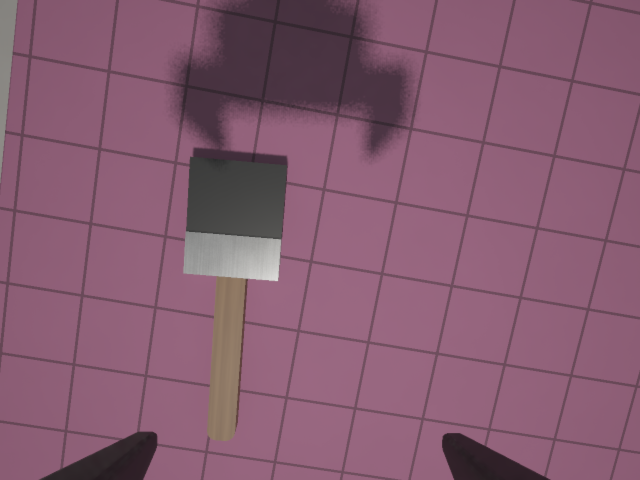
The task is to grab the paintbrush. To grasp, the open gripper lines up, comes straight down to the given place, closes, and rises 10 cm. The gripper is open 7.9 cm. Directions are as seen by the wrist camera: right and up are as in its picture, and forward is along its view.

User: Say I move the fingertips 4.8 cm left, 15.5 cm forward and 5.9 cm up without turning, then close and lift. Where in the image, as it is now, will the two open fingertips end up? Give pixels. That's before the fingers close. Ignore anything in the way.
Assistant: [169, 233] and [297, 235]

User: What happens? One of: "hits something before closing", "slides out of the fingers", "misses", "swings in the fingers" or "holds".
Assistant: holds

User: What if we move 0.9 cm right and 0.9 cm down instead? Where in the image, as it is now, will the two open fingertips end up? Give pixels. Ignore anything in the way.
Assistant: [189, 474] and [473, 475]

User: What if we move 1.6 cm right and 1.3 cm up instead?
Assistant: [215, 391] and [498, 393]

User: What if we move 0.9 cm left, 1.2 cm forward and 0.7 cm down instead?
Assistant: [143, 445] and [403, 447]

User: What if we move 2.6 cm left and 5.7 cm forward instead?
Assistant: [145, 376] and [341, 378]

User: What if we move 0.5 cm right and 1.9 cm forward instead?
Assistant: [193, 413] and [439, 414]
